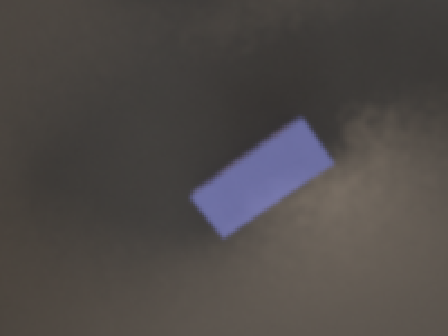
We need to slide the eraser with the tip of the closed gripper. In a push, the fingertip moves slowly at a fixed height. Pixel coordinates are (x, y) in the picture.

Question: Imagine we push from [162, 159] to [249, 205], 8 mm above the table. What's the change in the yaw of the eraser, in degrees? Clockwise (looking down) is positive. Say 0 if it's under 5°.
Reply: -44

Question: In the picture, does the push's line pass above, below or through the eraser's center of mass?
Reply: Below it

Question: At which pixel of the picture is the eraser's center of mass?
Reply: [261, 176]

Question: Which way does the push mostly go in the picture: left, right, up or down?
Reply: right
